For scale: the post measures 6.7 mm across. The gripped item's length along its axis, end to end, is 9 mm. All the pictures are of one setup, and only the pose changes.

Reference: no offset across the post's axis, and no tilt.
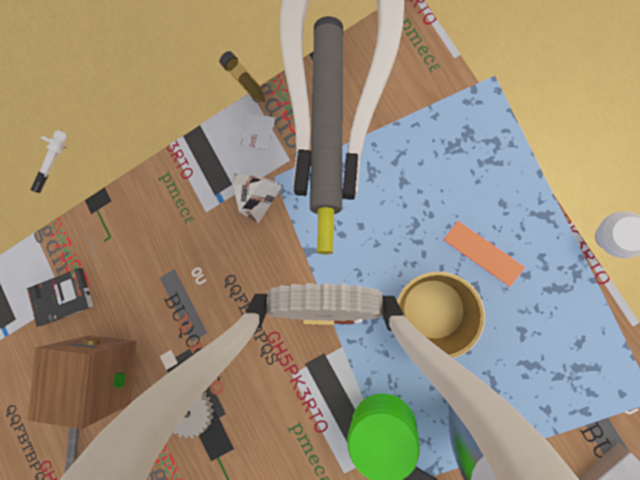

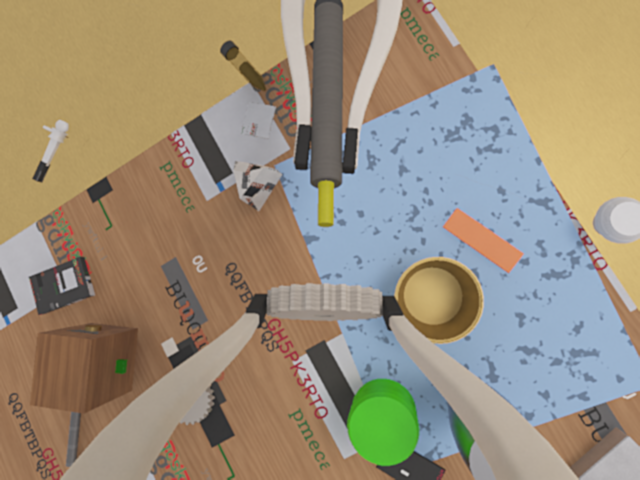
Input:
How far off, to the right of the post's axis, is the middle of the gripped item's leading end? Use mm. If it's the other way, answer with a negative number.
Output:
0.0
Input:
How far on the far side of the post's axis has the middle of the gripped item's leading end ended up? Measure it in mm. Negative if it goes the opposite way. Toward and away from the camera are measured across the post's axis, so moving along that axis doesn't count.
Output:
0.5
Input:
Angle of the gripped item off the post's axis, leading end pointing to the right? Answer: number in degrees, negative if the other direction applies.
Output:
0
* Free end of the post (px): (325, 224)
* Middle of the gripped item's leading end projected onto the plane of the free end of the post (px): (325, 225)
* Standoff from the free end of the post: 27.6 mm

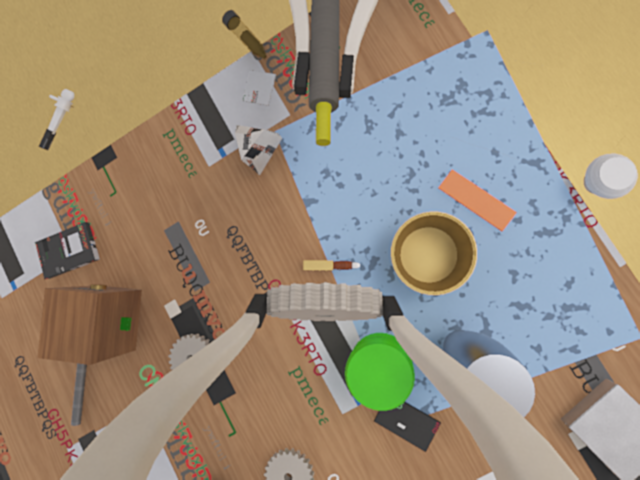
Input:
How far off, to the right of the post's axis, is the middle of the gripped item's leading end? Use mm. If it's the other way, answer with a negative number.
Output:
1.6
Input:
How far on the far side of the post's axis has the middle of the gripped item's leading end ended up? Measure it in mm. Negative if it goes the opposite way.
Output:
0.0
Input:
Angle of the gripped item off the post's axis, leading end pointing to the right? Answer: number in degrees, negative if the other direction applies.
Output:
0
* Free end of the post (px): (323, 142)
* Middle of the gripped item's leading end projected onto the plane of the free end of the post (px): (326, 142)
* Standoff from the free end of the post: 64.9 mm

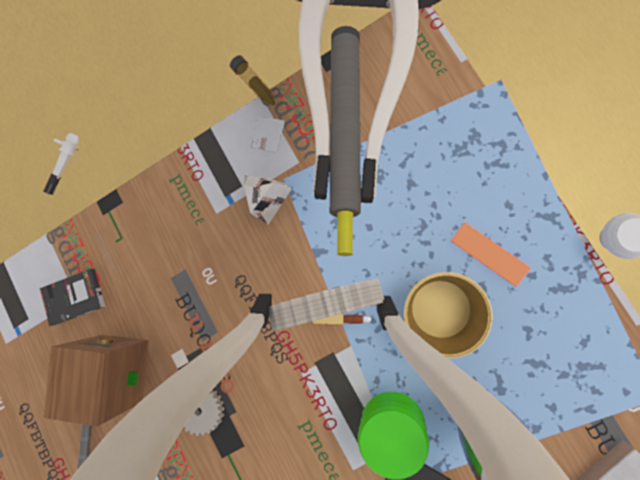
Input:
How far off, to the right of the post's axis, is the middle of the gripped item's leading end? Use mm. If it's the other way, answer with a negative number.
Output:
-8.7
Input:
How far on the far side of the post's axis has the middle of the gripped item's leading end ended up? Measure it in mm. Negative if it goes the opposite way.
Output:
-7.5
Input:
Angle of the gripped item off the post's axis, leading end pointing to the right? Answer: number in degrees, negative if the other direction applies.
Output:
-15
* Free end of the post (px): (345, 254)
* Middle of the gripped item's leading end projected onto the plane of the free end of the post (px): (323, 249)
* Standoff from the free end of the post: 17.5 mm

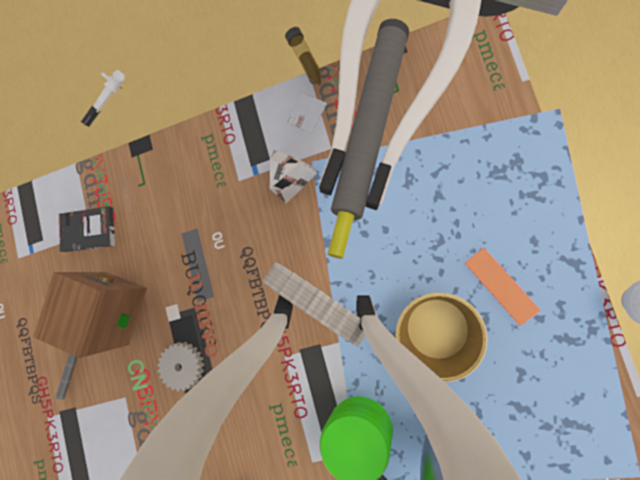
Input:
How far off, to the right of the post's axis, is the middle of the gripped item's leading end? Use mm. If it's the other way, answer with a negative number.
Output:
-1.0
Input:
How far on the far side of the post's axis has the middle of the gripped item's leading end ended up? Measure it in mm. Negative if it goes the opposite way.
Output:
-1.0
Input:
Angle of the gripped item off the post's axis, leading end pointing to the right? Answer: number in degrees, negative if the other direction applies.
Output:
19
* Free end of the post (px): (335, 256)
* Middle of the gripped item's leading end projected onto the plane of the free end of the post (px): (333, 255)
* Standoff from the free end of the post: 16.1 mm

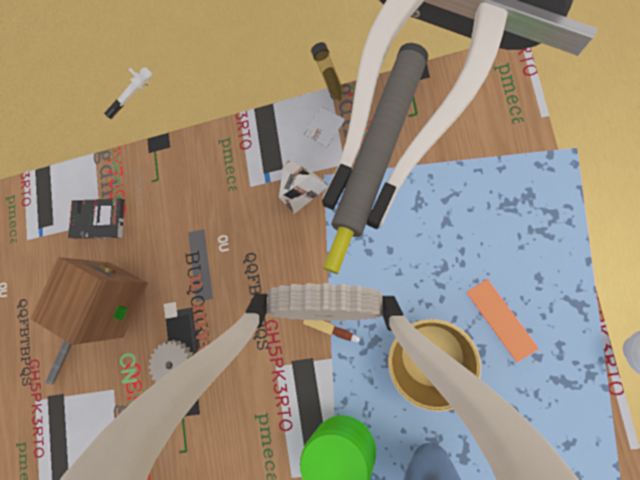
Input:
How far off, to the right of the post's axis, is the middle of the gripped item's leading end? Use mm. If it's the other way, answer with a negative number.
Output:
0.9
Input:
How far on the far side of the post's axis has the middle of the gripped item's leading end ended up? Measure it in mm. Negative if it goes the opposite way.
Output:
-1.3
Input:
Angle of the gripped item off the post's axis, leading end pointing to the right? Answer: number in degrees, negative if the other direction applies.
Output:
-20
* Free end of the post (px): (330, 270)
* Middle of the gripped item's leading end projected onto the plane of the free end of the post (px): (332, 271)
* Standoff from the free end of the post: 9.2 mm

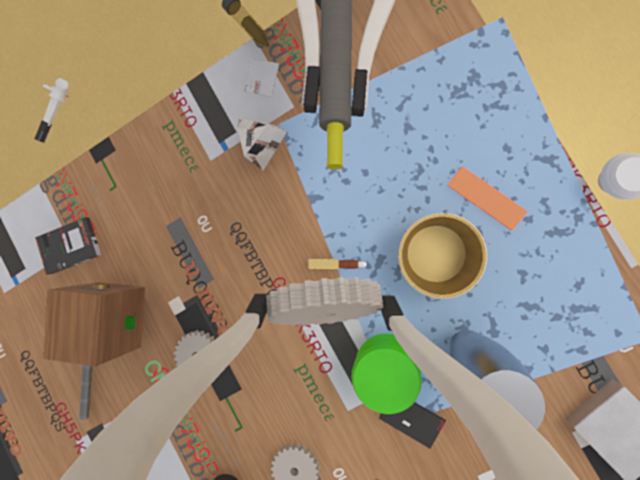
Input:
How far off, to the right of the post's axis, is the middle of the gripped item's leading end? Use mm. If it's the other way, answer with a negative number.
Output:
-4.0
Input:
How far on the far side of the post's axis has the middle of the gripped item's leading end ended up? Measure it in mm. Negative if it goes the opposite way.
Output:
3.0
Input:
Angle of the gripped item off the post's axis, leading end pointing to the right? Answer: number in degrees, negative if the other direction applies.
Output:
-7
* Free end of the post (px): (334, 166)
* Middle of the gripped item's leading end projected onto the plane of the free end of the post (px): (325, 169)
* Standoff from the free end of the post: 50.9 mm

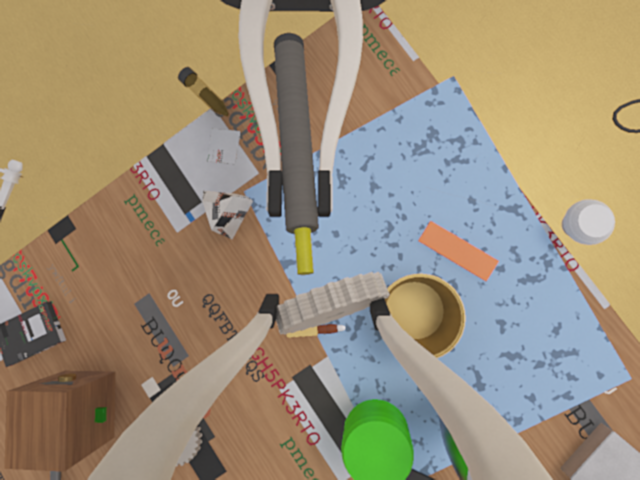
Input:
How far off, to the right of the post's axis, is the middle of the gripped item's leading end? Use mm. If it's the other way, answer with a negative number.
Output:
8.0
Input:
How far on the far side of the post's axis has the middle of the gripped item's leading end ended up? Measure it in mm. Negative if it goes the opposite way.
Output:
0.2
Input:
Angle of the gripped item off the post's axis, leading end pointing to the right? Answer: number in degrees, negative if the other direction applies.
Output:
-14
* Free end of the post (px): (305, 273)
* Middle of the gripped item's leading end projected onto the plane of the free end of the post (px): (325, 272)
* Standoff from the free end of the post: 8.5 mm
